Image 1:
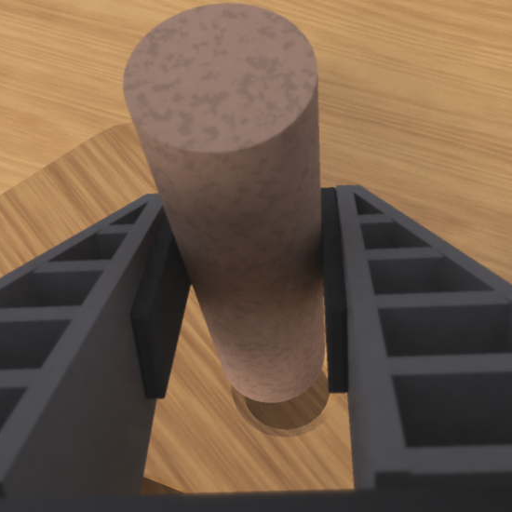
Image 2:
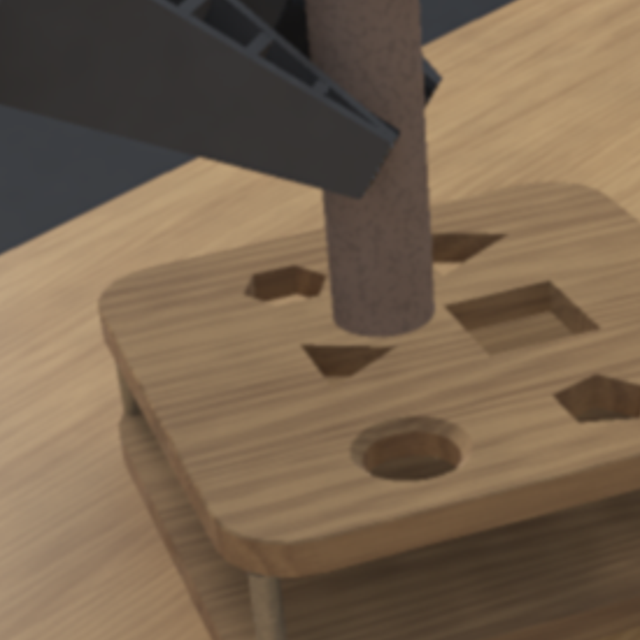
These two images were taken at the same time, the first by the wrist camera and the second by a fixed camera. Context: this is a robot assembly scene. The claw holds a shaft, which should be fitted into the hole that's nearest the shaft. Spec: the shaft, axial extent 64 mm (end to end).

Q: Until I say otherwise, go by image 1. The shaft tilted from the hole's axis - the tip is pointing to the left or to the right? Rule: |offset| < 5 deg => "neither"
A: neither

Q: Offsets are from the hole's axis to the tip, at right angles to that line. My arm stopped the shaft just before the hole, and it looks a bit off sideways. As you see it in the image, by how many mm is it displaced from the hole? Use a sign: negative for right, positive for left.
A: +1.3 mm

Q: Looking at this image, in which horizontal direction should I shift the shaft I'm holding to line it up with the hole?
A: To the right.

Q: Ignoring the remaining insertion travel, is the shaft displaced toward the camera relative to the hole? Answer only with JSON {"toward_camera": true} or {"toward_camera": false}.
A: {"toward_camera": true}

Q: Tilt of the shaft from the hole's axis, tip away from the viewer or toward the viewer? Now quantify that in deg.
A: 0 deg

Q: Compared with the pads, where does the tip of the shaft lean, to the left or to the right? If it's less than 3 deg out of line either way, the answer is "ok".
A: ok
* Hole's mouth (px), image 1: [285, 382]
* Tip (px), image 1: [272, 352]
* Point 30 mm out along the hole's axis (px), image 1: [275, 317]
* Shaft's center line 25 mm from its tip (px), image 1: [259, 281]
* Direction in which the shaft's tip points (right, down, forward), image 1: [0.05, 0.48, 0.87]
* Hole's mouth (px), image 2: [411, 447]
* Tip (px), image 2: [383, 312]
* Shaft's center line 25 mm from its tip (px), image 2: [373, 168]
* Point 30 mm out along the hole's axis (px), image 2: [401, 288]
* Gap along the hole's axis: 2.48 cm
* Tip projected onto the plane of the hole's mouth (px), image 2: [392, 443]
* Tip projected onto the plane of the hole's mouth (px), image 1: [281, 400]
